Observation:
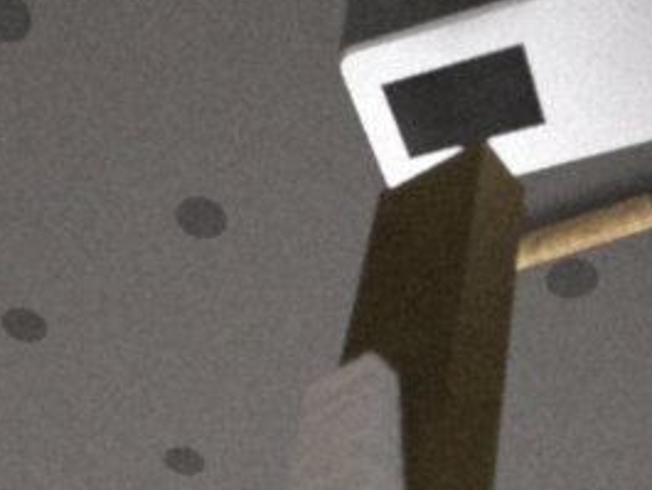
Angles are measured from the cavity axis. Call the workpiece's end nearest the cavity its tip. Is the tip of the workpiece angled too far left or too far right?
Too far right
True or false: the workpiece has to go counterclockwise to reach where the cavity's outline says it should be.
False.
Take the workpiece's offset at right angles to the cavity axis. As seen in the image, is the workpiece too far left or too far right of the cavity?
Too far left
